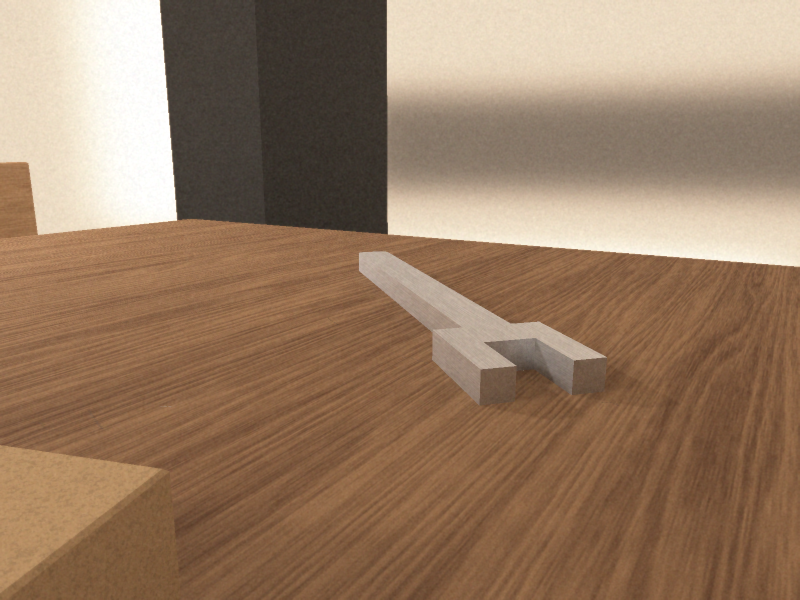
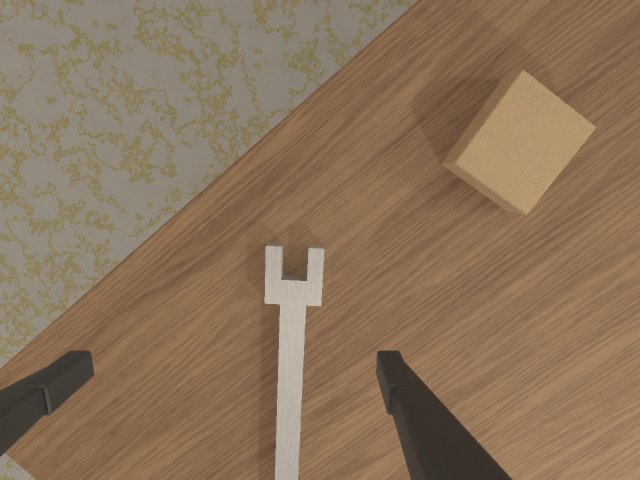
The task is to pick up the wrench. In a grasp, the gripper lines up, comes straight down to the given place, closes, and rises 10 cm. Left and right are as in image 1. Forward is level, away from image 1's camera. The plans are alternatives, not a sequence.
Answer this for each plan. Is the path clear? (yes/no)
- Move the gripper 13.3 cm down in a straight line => yes
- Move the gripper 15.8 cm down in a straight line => no
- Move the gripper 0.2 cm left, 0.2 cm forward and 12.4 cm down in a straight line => yes
